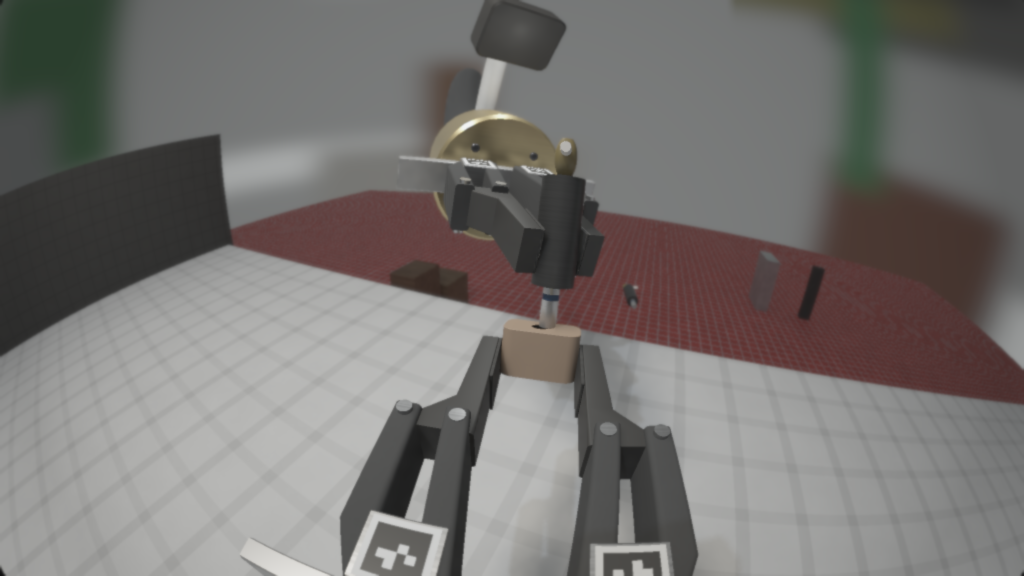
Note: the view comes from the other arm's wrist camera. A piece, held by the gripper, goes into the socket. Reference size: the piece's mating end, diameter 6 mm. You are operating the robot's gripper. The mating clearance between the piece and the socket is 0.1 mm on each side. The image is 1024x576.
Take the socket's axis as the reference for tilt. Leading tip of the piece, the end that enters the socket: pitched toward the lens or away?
Away

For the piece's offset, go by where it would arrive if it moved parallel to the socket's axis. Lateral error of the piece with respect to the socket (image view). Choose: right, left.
Right
